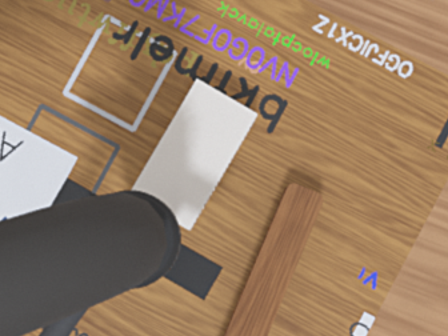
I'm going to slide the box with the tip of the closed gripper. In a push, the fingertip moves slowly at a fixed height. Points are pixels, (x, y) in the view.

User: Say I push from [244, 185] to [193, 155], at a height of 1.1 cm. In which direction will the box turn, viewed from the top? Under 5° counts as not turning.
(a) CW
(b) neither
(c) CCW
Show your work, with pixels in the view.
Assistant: In the view, it goes mostly left.
The center of mass is at [193, 156].
The push's line passes through the center of mass.
Pushing left, through the center of mass, slides it with almost no turn.
Answer: b
